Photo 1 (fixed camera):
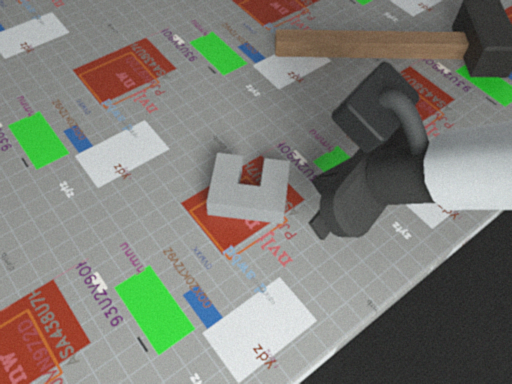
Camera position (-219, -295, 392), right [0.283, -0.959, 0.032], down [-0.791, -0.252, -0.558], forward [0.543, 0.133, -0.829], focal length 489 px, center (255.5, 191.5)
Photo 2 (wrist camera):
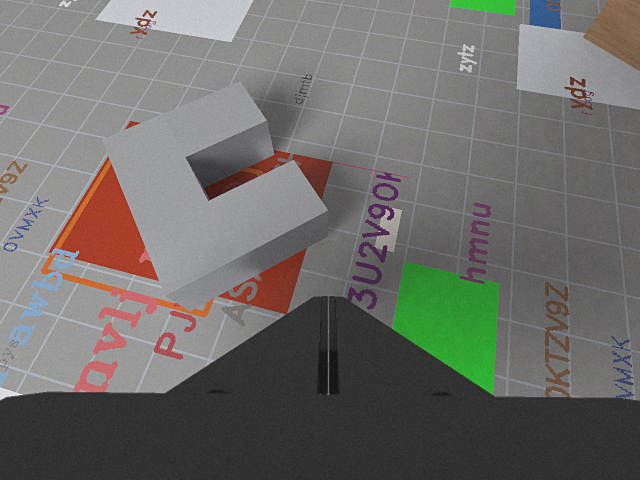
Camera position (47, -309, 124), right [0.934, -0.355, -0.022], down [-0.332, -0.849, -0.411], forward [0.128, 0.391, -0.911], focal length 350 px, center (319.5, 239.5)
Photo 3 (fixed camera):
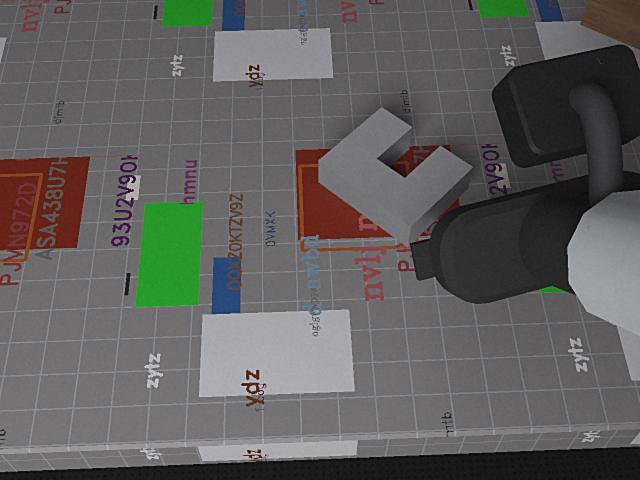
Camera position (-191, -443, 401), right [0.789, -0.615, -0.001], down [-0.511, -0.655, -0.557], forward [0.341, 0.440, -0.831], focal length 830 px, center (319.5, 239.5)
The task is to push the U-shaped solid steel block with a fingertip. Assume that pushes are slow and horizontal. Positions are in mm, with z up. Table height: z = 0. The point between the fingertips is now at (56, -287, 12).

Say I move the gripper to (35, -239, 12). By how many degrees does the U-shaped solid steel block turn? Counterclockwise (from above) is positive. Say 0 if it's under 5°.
0

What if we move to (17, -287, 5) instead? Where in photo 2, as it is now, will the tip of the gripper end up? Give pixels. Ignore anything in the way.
(219, 361)

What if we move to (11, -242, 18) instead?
(156, 235)

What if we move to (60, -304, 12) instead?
(361, 362)

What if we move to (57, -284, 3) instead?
(330, 310)

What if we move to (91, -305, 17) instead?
(461, 325)
